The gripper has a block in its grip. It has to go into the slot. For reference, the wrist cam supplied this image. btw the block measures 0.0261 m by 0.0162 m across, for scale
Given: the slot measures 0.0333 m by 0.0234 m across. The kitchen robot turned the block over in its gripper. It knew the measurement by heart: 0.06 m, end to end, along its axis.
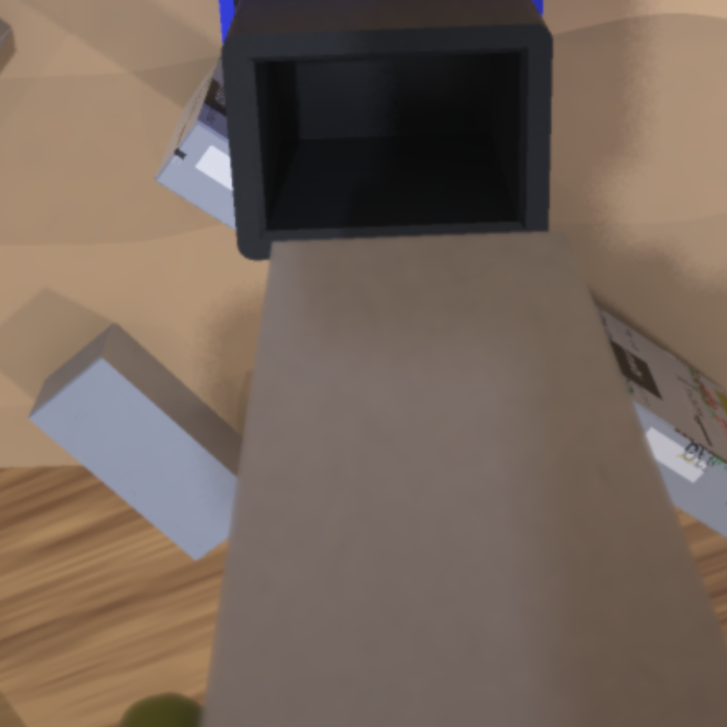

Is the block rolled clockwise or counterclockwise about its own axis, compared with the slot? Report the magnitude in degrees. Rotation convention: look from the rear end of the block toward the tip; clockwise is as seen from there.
0 degrees
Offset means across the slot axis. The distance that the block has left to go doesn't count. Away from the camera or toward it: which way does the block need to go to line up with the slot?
away
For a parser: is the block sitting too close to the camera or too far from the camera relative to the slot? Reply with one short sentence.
It is too close to the camera.
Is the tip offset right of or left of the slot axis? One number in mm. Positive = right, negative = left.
2
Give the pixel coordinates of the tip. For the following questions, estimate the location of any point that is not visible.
x=420, y=312
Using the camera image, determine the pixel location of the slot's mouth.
x=390, y=146
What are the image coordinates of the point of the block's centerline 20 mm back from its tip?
x=435, y=452
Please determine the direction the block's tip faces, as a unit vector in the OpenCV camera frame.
[-0.01, -0.34, 0.94]
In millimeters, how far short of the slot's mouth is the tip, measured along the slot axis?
42 mm
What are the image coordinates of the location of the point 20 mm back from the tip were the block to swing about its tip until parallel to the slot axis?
x=435, y=452
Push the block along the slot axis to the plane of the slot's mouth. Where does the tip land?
x=401, y=139
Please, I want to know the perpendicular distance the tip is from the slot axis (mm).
2
